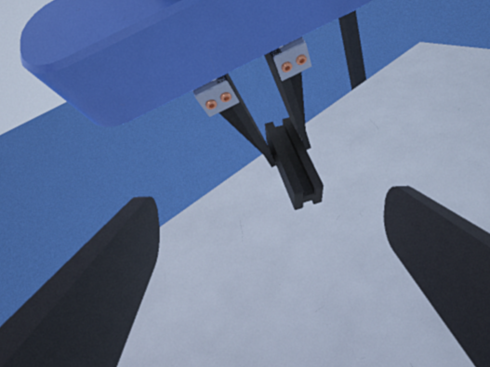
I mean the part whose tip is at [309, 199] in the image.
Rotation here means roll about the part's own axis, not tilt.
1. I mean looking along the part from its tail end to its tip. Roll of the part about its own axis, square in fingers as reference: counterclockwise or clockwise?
Counterclockwise
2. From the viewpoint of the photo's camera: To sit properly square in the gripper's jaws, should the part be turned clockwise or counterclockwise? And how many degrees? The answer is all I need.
Counterclockwise, 15°
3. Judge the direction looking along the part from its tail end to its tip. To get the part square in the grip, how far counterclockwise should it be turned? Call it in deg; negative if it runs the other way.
-15
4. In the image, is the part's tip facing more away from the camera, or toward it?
Toward
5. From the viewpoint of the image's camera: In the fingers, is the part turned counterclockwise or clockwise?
Clockwise
